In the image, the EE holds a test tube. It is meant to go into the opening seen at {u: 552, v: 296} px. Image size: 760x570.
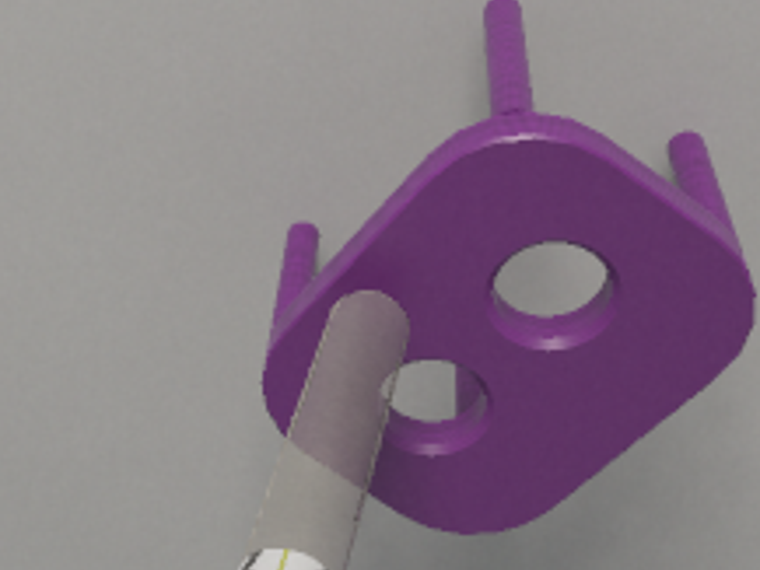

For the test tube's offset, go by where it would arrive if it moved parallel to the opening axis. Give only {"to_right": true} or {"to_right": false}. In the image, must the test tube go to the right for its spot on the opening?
{"to_right": true}

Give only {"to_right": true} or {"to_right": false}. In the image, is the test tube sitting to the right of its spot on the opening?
{"to_right": false}

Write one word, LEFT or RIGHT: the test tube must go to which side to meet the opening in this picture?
RIGHT

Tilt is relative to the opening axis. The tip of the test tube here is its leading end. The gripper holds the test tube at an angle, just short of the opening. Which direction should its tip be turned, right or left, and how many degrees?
Left, 7 degrees

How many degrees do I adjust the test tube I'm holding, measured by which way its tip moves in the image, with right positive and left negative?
-7°
